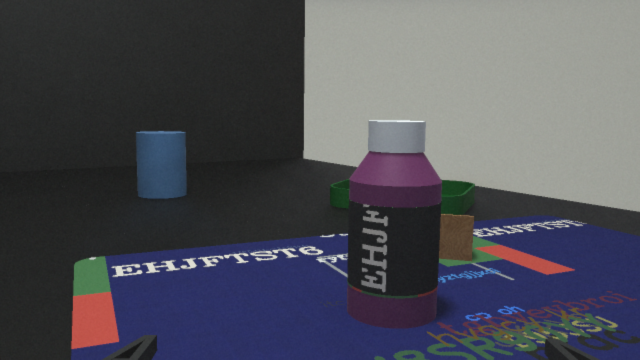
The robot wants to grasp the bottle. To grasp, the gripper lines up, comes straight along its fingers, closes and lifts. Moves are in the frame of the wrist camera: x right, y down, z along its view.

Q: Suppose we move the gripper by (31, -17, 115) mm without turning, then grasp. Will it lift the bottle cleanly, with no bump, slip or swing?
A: No.
